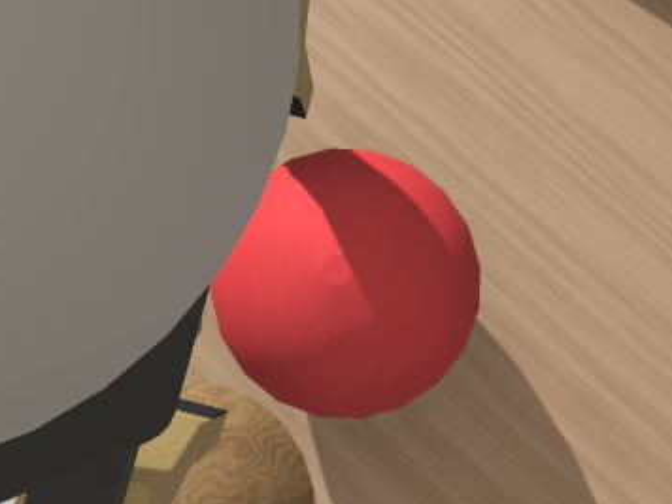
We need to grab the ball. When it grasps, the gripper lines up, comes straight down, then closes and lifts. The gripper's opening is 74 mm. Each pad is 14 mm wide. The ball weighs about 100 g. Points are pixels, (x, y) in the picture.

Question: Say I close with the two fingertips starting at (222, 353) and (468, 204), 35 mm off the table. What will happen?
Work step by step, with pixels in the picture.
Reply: Way in: clear.
The fingers overlap it by 34 mm from their tips.
Width at the pads: 67 mm
Once gripped, the pads press on it head-on.
Weight: about 100 g
Center of mass: (346, 283), 1 mm horizontally from the middle of where it's gripped
The pads can hold that.
Answer: It's held firmly, and lifts cleanly.
